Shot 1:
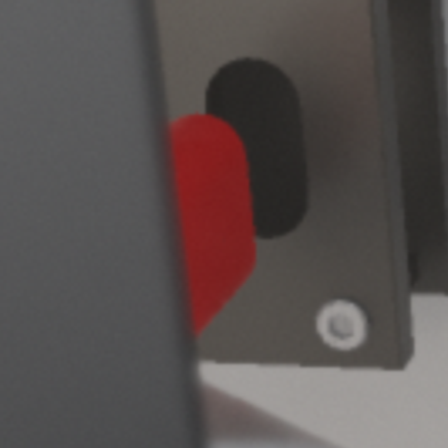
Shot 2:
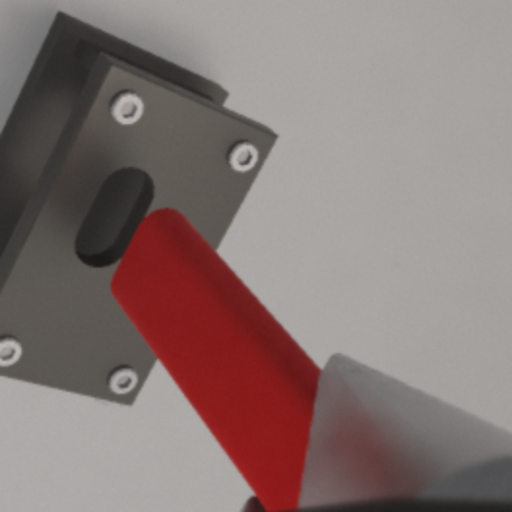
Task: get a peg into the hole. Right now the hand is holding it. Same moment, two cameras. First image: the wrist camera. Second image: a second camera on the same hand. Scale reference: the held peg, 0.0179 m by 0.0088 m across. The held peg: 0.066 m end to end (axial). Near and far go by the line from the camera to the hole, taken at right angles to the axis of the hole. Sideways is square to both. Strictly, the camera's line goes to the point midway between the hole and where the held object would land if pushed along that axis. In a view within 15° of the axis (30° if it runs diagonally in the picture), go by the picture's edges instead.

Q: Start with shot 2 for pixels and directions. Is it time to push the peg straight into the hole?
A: Yes. It's lined up and straight, so guide it straight in.

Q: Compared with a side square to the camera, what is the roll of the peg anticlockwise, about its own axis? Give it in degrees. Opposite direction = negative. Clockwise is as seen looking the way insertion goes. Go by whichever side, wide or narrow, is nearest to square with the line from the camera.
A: 28.3
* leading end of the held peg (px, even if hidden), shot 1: (210, 200)
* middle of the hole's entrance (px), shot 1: (256, 149)
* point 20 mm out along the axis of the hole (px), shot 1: (189, 217)
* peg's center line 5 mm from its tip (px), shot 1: (193, 218)
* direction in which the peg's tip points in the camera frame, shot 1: [0.41, -0.38, 0.83]
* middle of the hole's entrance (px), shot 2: (114, 218)
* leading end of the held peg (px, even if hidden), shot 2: (147, 254)
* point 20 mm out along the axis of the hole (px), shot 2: (159, 274)
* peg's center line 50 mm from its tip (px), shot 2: (287, 430)
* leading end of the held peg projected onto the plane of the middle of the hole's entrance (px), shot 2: (115, 216)
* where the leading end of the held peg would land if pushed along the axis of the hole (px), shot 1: (257, 153)
